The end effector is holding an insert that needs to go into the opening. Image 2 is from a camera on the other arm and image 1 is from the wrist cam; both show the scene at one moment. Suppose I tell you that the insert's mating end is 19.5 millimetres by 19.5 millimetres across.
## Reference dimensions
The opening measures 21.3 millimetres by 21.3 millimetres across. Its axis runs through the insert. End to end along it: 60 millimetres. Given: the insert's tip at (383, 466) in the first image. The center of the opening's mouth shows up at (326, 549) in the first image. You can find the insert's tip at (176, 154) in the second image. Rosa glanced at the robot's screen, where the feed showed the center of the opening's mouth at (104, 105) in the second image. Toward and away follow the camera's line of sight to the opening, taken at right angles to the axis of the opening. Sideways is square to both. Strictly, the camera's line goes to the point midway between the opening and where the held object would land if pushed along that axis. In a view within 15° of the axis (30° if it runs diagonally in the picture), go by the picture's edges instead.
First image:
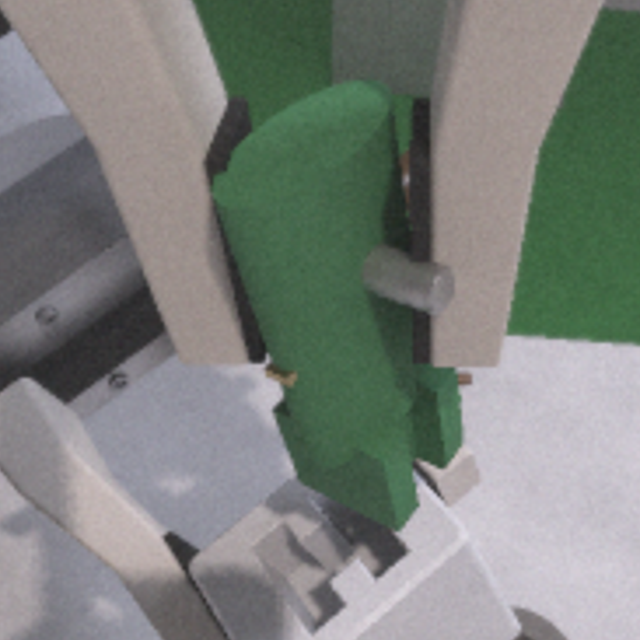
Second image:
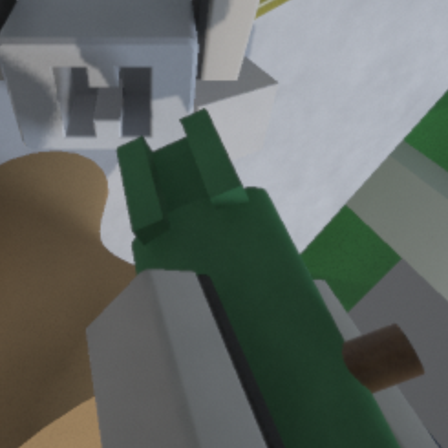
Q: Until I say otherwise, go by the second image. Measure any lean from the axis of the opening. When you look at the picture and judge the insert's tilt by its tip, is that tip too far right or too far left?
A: The tip is too far left.

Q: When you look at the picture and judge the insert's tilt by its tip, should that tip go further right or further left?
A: The tip should go further right.

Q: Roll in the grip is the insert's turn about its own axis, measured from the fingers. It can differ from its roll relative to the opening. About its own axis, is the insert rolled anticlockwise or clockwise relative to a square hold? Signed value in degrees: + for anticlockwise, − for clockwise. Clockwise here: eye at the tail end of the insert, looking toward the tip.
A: -31

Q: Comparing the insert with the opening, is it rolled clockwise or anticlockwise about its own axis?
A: Anticlockwise

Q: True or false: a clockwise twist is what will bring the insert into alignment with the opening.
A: True
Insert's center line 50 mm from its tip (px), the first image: (324, 214)
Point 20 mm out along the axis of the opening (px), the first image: (280, 501)
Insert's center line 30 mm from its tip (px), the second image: (224, 294)
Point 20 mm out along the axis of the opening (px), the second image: (95, 173)
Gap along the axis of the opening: 12.8 mm
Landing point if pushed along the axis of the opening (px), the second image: (174, 112)
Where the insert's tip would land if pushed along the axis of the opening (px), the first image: (405, 498)

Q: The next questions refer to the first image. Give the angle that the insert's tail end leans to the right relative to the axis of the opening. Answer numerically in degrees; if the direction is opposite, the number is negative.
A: 12

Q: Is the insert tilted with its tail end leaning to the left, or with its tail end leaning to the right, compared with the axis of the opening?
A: Right
